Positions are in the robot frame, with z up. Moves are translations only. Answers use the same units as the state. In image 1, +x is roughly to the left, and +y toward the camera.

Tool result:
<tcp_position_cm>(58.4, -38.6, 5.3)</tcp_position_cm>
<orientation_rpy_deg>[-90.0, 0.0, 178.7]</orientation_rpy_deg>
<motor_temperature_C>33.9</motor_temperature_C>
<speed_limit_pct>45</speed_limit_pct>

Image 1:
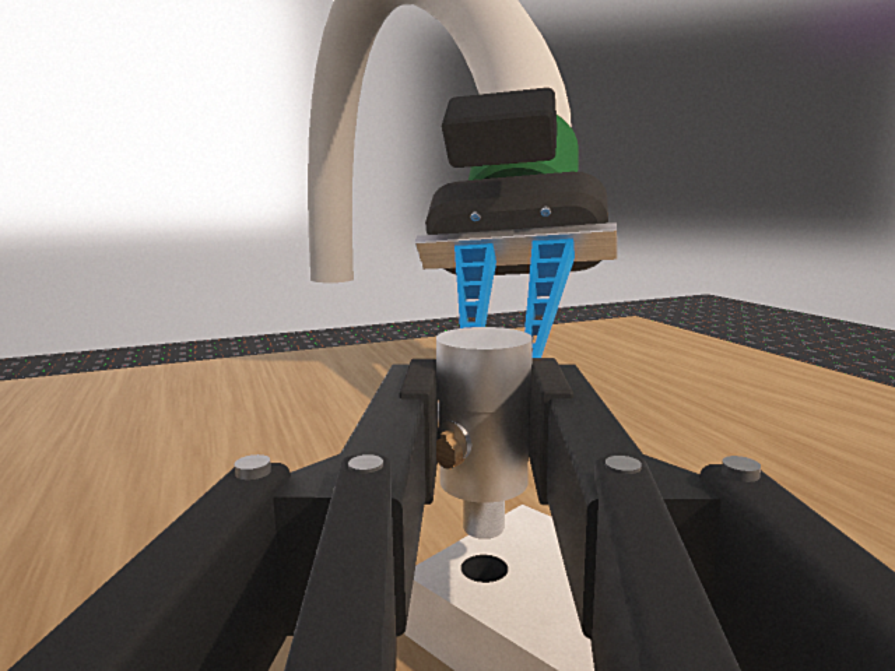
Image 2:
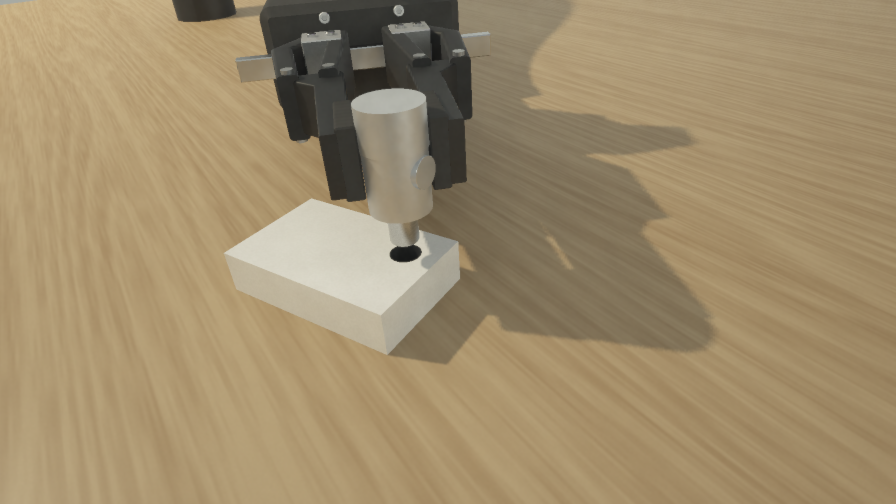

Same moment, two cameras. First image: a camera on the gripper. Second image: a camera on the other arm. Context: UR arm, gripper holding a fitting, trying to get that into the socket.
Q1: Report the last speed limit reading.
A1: 45%

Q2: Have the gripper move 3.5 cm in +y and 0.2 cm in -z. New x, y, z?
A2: (58.4, -35.1, 5.1)
